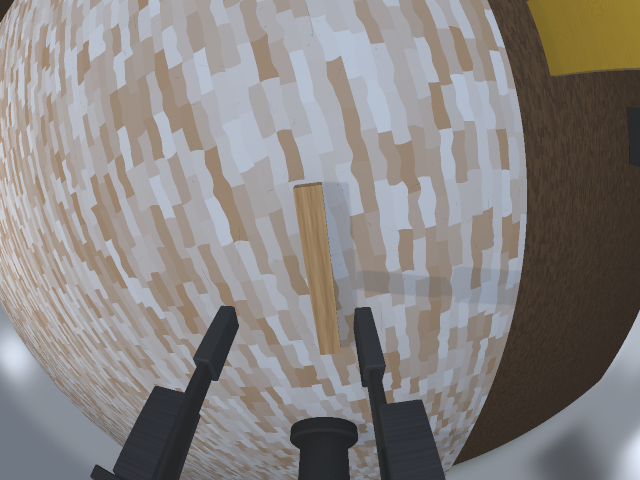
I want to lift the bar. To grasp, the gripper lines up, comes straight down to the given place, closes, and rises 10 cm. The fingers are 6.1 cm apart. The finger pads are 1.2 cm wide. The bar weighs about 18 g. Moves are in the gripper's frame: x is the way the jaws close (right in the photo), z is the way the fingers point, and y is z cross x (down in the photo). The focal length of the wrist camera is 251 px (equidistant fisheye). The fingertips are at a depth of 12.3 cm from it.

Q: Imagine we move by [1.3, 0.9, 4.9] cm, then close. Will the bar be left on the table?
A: No
